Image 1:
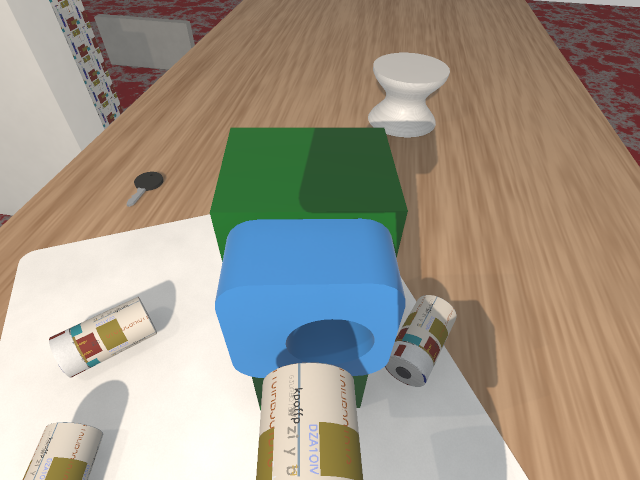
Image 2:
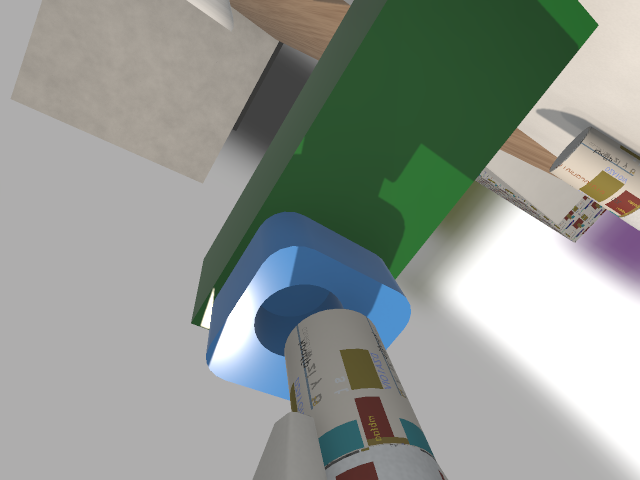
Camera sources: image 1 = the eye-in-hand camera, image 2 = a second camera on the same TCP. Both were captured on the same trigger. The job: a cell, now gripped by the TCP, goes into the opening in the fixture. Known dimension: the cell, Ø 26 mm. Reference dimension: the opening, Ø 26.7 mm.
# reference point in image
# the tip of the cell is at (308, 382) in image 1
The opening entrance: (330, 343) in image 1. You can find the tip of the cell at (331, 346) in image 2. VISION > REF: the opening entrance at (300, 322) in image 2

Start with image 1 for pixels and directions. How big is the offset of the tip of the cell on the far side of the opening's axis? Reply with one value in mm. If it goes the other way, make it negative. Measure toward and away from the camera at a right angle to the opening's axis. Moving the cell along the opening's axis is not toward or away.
3.1
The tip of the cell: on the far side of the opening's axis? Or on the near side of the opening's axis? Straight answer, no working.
Far side
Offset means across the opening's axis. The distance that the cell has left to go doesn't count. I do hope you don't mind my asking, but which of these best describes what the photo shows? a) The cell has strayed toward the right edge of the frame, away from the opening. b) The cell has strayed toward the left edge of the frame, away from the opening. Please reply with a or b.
b
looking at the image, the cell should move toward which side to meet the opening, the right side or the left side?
the right side
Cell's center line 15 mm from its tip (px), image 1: (309, 438)
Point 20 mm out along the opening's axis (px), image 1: (333, 411)
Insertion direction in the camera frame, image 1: [-0.03, -0.73, 0.68]
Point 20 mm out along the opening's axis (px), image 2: (310, 373)
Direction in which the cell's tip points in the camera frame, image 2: [-0.17, -0.47, 0.87]
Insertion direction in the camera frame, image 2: [-0.17, -0.47, 0.87]
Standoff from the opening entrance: 10.4 mm
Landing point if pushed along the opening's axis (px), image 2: (325, 322)
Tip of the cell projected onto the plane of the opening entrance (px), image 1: (308, 349)
